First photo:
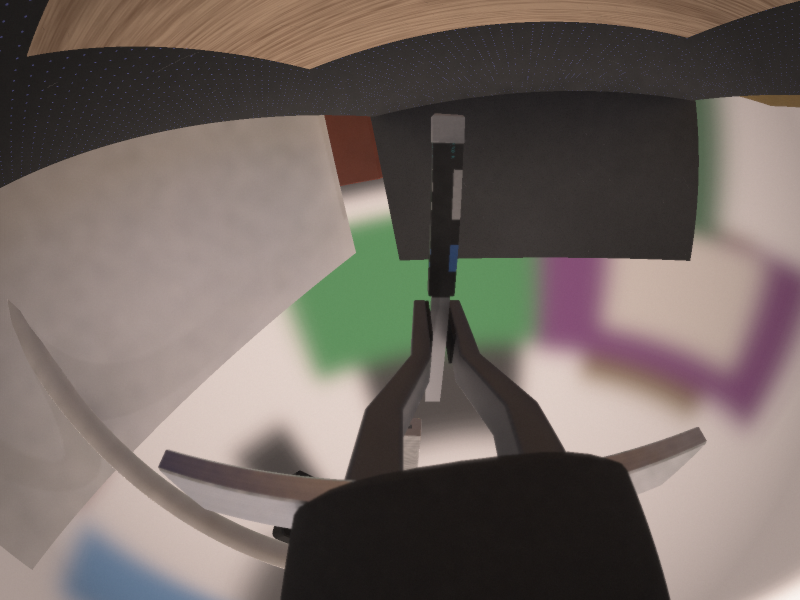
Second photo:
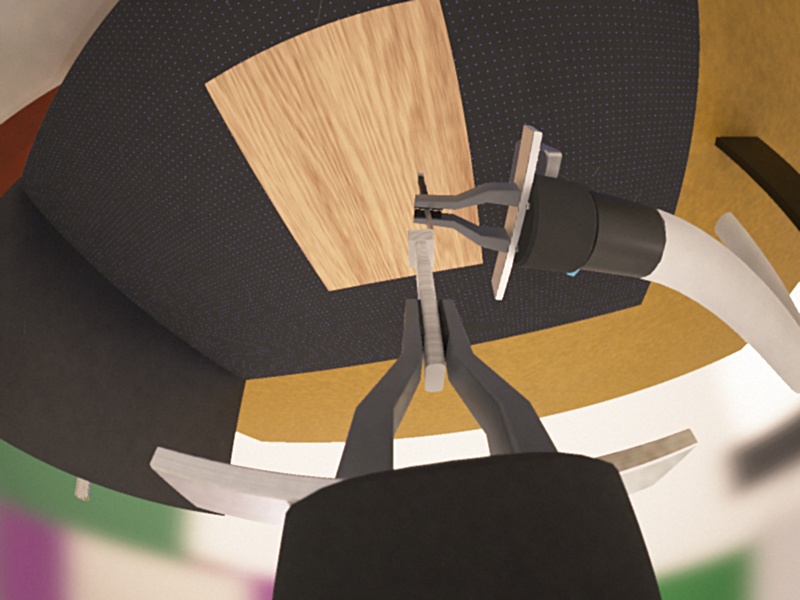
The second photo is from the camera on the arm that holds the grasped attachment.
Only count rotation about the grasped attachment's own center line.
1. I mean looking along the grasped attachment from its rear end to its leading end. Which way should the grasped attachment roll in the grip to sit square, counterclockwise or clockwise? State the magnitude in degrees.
Clockwise, 4 degrees
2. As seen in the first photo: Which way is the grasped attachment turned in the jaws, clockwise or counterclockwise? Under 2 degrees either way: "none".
Clockwise
